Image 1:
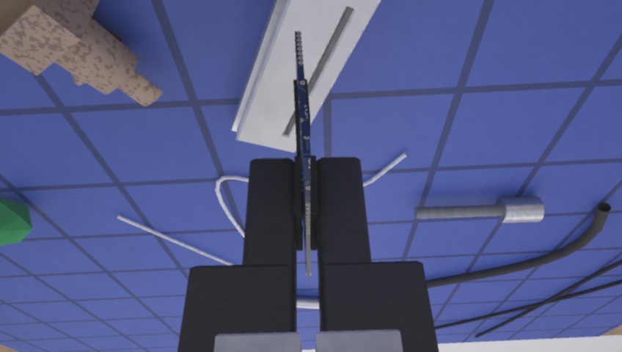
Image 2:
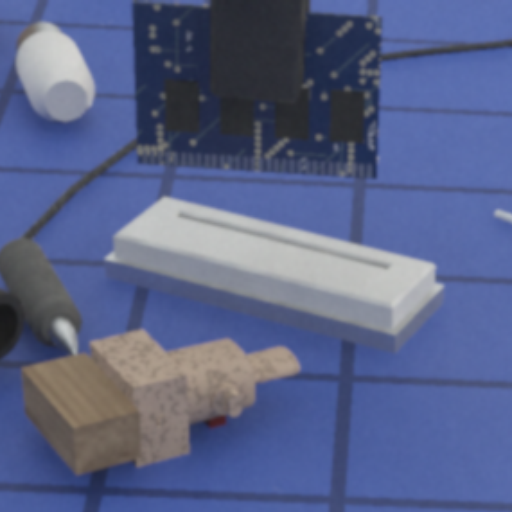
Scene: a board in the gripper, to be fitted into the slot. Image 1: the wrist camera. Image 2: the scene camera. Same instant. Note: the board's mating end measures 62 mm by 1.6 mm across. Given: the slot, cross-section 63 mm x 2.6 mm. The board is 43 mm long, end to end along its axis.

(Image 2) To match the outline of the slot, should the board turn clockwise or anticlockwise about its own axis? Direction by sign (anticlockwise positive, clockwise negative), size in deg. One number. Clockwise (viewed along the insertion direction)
-21
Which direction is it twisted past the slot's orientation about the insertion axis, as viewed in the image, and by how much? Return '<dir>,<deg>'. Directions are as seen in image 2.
counterclockwise,21
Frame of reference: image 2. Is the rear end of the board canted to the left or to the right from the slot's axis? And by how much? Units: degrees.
0°
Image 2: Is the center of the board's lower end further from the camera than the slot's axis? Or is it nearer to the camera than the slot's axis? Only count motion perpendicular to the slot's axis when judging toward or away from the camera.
Nearer
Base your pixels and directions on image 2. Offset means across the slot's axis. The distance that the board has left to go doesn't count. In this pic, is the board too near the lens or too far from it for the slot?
Too near
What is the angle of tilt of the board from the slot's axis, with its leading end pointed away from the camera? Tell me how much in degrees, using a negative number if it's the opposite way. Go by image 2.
-2
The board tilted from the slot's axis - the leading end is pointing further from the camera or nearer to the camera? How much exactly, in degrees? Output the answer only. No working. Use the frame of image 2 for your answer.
2° nearer
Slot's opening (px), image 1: (313, 82)
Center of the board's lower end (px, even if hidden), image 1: (300, 114)
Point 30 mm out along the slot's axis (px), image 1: (315, 145)
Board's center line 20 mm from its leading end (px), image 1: (303, 163)
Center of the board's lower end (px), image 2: (257, 170)
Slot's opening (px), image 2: (281, 239)
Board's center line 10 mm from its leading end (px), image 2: (257, 134)
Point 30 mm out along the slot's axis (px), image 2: (281, 133)
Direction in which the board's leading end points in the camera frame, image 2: [-0.05, 0.82, 0.58]
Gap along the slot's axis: 21.5 mm
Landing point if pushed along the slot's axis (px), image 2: (257, 246)
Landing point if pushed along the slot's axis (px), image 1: (299, 70)
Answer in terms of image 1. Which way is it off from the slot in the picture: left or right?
Left
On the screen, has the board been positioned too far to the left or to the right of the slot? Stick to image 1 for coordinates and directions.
It has been positioned too far to the left.
